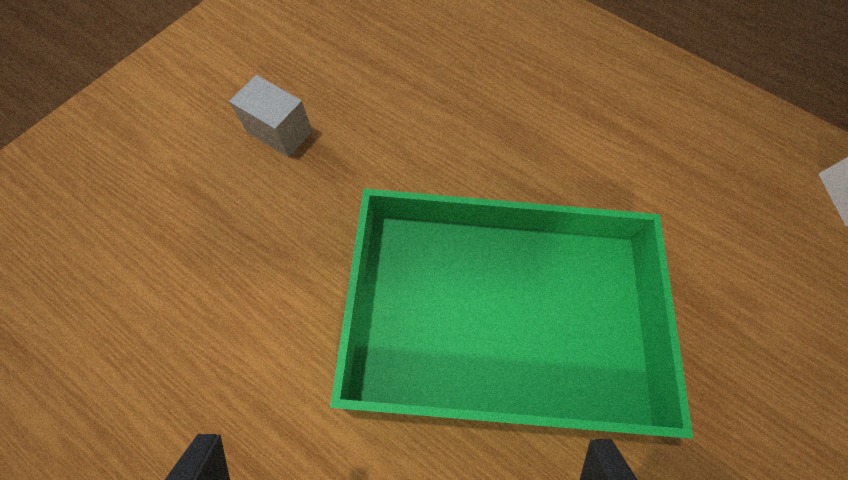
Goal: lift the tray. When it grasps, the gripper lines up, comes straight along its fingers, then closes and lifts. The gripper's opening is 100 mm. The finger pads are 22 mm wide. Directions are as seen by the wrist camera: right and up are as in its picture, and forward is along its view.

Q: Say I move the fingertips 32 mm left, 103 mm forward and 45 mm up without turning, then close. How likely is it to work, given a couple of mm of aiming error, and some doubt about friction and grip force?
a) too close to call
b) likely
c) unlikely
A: b

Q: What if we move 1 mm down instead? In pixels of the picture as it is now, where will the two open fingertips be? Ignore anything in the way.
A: [227, 468] and [582, 472]

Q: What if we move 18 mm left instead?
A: [161, 463] and [518, 467]

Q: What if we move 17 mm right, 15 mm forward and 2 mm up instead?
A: [304, 429] and [618, 433]

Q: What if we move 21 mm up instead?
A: [227, 387] and [582, 393]
